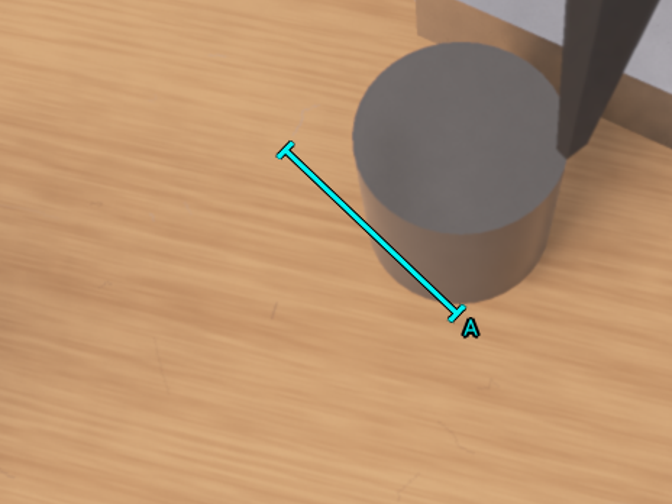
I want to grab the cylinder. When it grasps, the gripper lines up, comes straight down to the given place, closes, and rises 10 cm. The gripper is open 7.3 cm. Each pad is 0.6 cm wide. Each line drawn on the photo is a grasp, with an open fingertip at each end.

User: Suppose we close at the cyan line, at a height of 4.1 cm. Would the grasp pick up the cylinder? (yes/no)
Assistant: no
